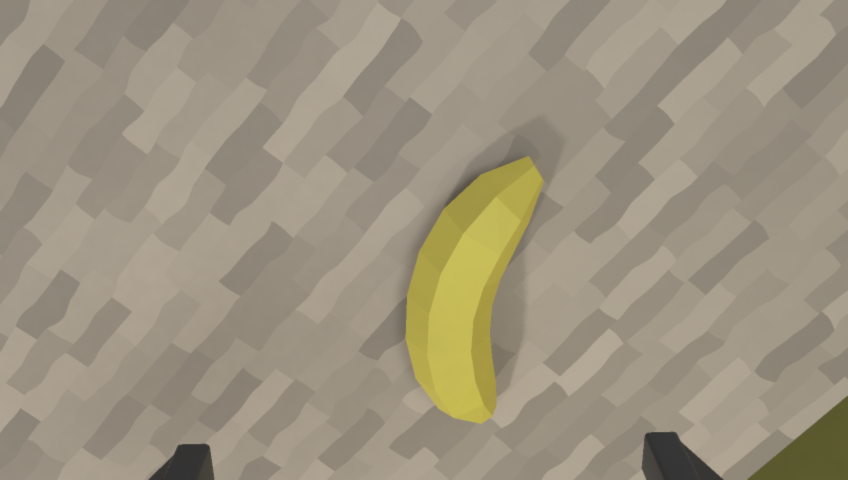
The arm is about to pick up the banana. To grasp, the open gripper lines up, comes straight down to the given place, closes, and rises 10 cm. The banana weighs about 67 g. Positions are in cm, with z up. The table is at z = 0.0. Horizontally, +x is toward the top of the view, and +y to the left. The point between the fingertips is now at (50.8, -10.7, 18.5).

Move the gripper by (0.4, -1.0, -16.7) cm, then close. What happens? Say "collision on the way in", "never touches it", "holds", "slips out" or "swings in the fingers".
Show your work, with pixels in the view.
Open fingertips: (340, 174) and (555, 169)
Their height above the table: 1.8 cm
Way in: clear.
Between the pads: nothing. They close 0.2 cm to the side of it.
Answer: never touches it

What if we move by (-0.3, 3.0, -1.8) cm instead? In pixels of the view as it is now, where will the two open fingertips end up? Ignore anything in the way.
(91, 422) and (475, 412)

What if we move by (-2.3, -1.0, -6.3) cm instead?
(310, 388) and (609, 380)
